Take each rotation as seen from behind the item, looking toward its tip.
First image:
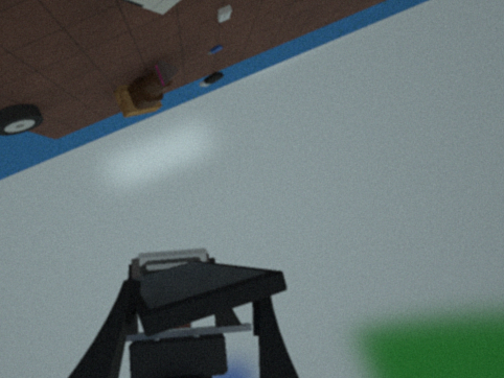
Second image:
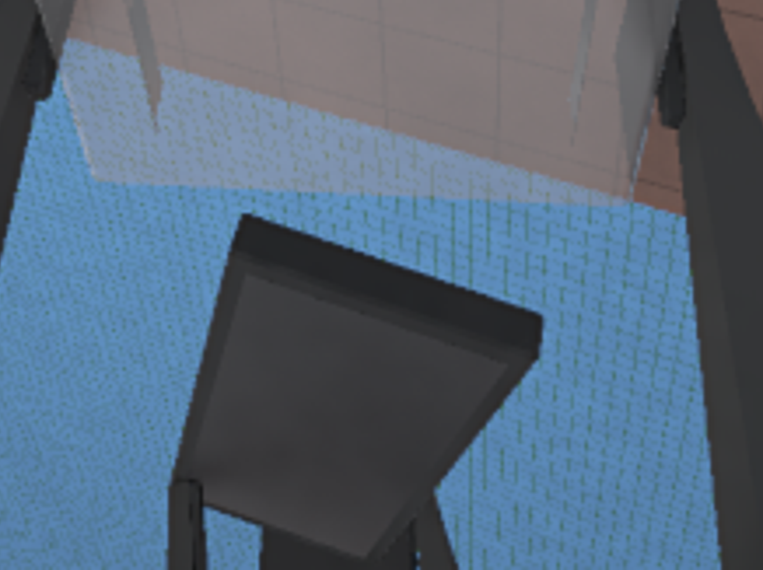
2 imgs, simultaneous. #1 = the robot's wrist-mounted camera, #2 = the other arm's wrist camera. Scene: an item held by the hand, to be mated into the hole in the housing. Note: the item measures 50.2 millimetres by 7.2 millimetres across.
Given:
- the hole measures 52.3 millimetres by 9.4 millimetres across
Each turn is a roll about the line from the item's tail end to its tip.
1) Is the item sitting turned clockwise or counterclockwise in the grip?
counterclockwise
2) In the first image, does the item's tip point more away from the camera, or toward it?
away
